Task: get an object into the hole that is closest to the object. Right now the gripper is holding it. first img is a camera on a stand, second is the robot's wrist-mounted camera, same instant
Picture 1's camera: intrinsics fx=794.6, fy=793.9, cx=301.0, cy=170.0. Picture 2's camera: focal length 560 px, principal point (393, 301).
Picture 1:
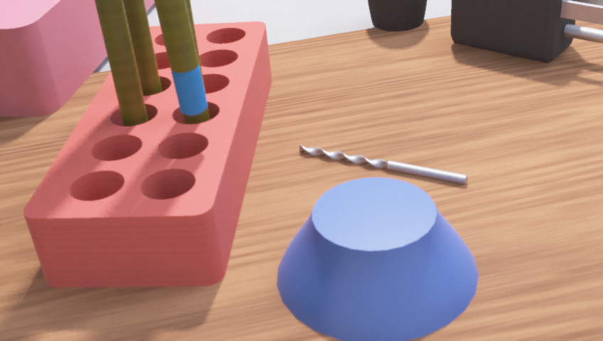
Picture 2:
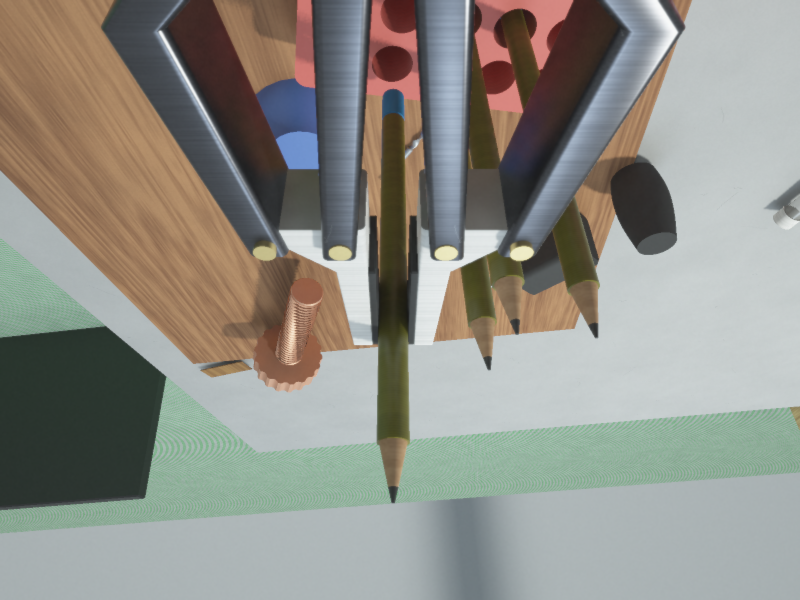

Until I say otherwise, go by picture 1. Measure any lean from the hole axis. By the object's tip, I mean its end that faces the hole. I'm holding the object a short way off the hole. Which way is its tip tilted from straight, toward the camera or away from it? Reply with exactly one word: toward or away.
away

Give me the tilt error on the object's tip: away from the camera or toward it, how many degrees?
Away from the camera, 2.5°

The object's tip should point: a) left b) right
a

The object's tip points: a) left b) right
b

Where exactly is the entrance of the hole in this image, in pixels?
(183, 145)

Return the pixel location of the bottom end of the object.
(194, 110)

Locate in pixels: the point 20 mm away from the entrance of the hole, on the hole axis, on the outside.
(171, 83)

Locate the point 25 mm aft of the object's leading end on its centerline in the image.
(176, 29)

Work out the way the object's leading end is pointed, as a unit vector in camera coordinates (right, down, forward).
[0.11, 0.81, 0.58]

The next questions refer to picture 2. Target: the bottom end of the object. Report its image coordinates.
(393, 96)

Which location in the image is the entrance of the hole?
(392, 64)

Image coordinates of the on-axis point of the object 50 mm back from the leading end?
(393, 198)

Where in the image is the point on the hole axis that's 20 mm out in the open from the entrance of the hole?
(395, 101)

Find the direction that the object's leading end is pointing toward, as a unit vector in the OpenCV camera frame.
[0.00, -0.84, 0.55]

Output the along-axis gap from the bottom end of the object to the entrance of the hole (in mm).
11 mm

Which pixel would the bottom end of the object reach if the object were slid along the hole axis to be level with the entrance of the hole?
(391, 76)

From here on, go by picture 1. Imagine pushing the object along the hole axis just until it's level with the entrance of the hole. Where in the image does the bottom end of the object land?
(200, 143)

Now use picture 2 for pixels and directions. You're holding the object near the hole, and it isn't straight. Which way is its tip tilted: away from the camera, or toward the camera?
away

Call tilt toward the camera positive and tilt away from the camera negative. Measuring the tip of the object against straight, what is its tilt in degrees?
-2.4°
